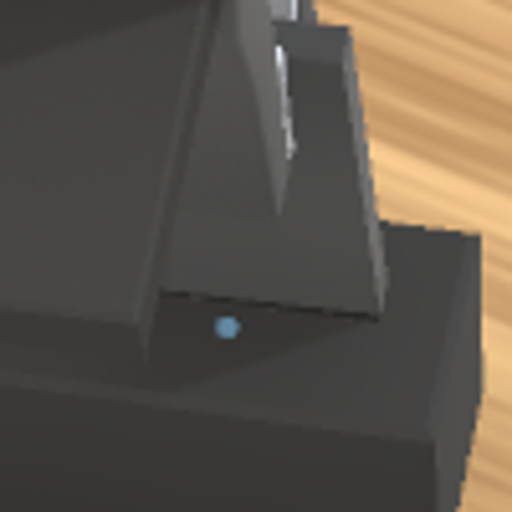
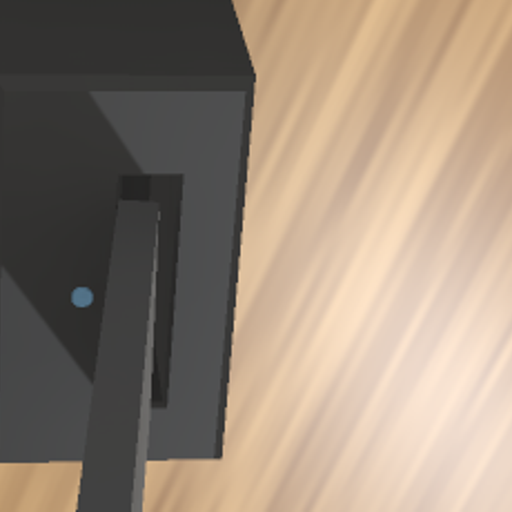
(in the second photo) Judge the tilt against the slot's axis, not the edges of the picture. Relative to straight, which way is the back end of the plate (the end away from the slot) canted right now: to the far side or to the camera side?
Camera side
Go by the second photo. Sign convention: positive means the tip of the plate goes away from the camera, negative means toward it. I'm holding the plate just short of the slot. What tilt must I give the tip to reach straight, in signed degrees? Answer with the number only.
-1.9
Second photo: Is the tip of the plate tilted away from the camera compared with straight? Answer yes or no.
yes
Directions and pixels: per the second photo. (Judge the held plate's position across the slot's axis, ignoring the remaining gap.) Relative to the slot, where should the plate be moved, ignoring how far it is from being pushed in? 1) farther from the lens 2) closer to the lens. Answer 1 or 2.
2
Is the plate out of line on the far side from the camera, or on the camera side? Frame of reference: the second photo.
On the far side from the camera, 1.2 mm.
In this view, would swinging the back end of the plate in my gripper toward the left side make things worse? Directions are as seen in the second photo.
Yes
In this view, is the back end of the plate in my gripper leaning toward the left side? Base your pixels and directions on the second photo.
Yes
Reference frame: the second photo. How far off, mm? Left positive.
1.0 mm
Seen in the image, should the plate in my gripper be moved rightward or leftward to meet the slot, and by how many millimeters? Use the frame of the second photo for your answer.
Rightward, 1.0 mm
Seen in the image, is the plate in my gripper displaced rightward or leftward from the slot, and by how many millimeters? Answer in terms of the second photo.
Leftward, 1.0 mm
